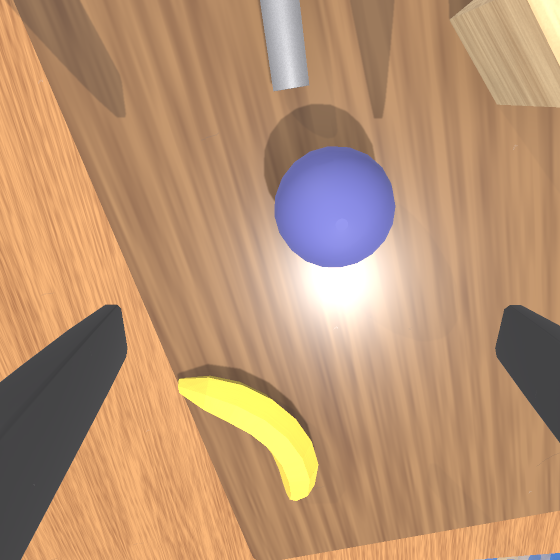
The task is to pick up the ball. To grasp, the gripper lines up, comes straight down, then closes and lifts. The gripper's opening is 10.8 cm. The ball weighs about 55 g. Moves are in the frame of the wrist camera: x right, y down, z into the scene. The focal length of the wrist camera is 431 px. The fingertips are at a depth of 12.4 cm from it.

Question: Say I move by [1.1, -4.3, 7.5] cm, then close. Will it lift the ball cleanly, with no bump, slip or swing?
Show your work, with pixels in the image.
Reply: Open fingertips: [207, 216] and [441, 217]
Their height above the table: 3.3 cm
Way in: clear.
The fingers overlap it by 2.2 cm from their tips.
Width at the pads: 5.4 cm
Once gripped, the pads press on it about 10° from head-on.
Weight: about 55 g
Center of mass: [333, 208], 0.3 cm horizontally from the middle of where it's gripped
The pads can hold that.
Answer: Yes.
